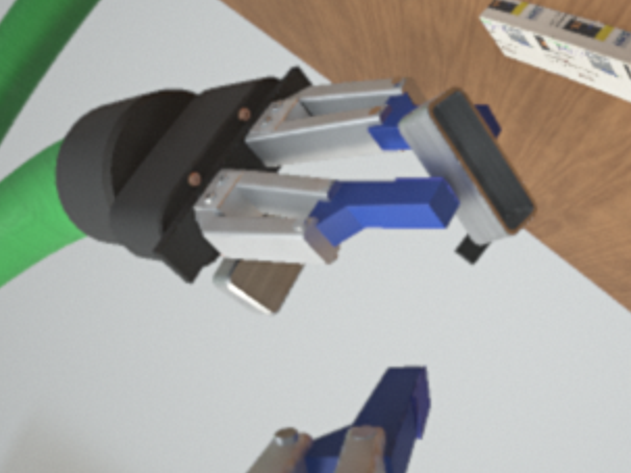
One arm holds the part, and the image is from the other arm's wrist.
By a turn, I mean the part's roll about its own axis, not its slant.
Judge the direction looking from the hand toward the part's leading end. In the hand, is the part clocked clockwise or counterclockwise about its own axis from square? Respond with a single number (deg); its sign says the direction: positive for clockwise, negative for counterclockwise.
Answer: -17

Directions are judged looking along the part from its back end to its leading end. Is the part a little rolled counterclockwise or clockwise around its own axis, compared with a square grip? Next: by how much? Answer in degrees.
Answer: 17° counterclockwise

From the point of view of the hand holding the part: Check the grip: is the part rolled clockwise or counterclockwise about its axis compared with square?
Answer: counterclockwise

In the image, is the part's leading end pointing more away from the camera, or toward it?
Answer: toward
